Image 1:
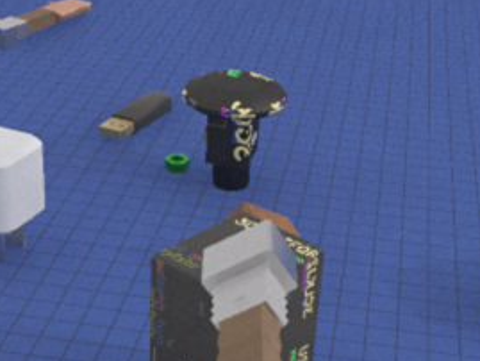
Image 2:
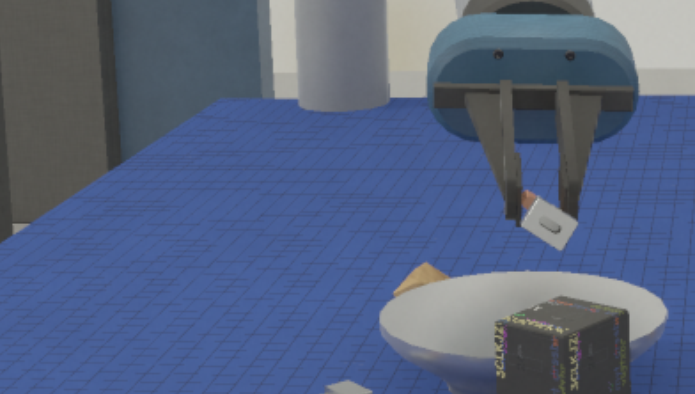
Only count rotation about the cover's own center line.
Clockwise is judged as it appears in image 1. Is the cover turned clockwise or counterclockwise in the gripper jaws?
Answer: Counterclockwise
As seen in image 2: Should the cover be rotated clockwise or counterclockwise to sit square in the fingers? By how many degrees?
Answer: Counterclockwise, 31°
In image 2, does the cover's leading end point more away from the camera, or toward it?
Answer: Toward
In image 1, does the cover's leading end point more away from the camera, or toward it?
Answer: Away
